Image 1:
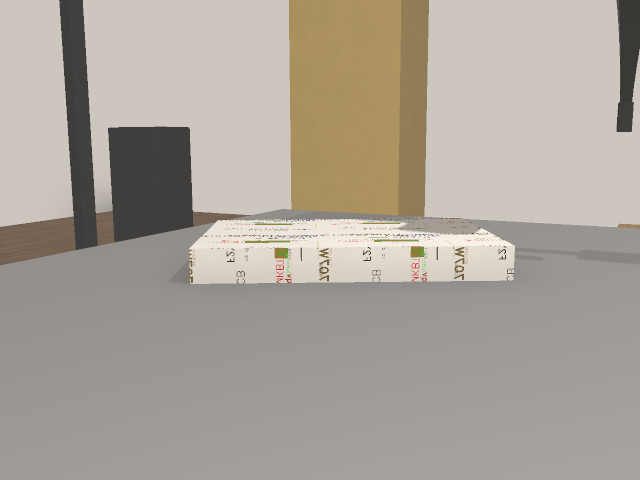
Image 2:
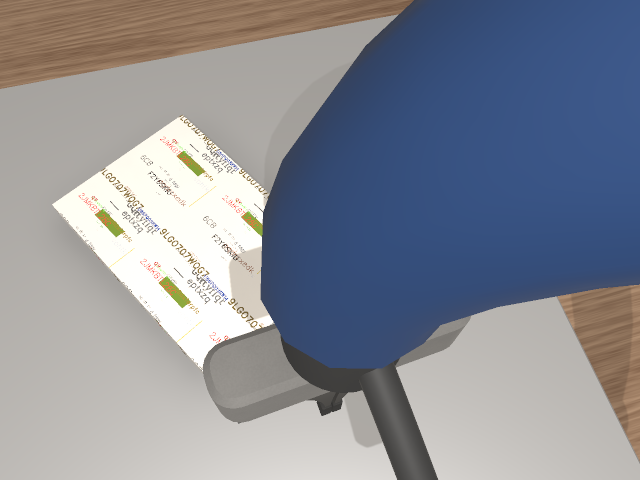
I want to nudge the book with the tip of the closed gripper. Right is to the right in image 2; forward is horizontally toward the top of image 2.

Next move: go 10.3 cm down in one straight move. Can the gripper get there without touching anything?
No.
